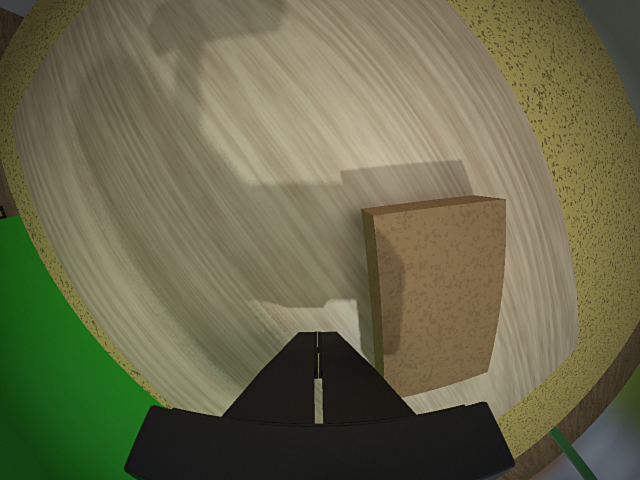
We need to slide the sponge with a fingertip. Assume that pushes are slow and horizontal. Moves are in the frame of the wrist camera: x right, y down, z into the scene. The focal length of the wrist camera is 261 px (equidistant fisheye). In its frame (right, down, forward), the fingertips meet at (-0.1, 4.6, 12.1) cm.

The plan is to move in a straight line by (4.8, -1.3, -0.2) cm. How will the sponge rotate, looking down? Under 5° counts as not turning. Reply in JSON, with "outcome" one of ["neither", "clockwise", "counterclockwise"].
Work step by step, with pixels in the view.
The push goes from (317, 334) to (415, 306).
In the view, it goes mostly right.
The center of mass is at (436, 301).
The push's line passes through the center of mass.
Pushing right, through the center of mass, slides it with almost no turn.
Answer: {"outcome": "neither"}
